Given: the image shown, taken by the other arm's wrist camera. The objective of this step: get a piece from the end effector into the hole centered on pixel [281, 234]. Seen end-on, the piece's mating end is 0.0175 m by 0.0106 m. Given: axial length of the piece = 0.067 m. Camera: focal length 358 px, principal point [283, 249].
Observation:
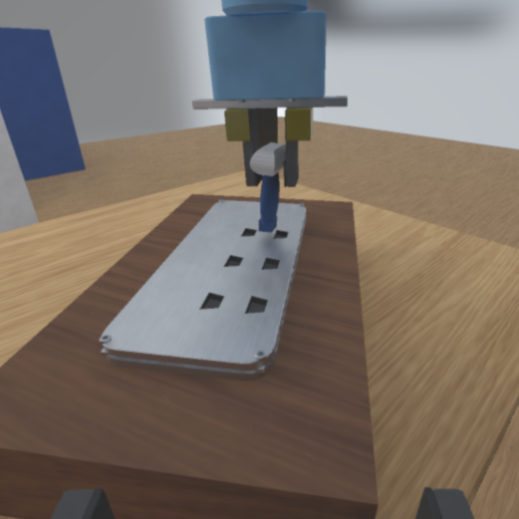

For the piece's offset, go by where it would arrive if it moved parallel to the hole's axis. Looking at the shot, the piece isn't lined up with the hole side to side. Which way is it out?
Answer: Left

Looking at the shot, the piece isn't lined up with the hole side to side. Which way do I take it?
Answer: Right

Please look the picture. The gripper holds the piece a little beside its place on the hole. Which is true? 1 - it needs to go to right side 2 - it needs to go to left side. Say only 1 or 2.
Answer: 1

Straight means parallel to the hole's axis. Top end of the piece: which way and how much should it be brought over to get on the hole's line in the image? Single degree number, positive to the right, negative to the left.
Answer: -4°

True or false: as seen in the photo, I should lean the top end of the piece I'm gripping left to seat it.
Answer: True

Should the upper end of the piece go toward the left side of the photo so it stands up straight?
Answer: Yes

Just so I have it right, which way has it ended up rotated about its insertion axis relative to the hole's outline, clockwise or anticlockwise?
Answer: Clockwise

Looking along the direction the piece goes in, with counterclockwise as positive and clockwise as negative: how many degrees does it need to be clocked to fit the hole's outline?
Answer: 11°
